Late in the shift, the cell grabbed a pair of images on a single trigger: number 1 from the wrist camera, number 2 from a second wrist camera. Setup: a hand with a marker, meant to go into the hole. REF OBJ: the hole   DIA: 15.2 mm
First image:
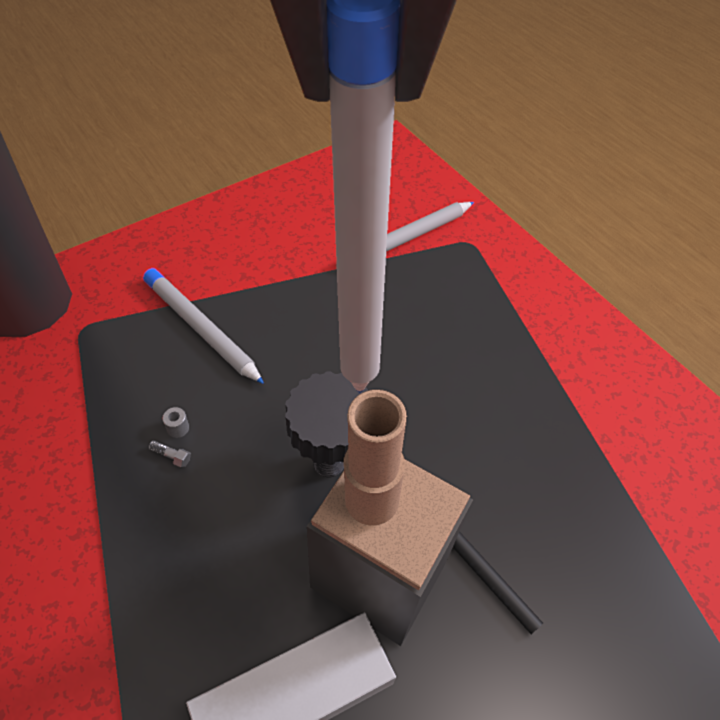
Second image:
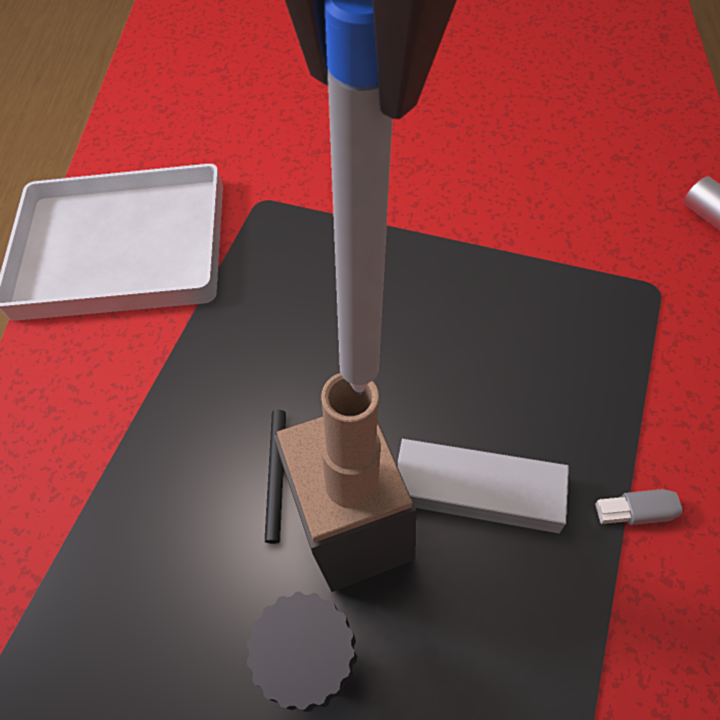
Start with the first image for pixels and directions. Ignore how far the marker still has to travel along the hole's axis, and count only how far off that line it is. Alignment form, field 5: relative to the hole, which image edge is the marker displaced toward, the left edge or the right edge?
Left edge
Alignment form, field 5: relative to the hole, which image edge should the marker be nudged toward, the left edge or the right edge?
Right edge
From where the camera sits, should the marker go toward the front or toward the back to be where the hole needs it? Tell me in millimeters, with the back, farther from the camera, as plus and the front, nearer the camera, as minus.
-2 mm
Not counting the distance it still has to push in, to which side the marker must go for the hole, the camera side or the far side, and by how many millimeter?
To the camera side, 2 mm.
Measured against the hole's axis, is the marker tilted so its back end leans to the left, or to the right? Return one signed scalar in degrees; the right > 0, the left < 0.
0
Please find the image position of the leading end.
(359, 392)
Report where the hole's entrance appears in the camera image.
(376, 414)
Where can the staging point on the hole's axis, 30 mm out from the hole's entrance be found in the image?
(379, 368)
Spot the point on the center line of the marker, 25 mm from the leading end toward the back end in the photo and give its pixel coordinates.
(360, 350)
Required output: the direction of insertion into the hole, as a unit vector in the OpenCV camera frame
[0.01, 0.53, 0.85]
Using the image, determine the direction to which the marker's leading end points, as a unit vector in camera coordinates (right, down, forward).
[0.01, 0.53, 0.85]
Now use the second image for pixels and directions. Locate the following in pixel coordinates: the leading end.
(359, 393)
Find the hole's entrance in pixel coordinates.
(350, 395)
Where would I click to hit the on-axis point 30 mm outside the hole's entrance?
(349, 347)
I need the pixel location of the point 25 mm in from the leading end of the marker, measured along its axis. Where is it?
(359, 351)
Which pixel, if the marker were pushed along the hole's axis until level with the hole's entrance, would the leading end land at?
(359, 409)
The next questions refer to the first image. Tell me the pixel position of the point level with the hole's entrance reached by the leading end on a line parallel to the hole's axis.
(359, 408)
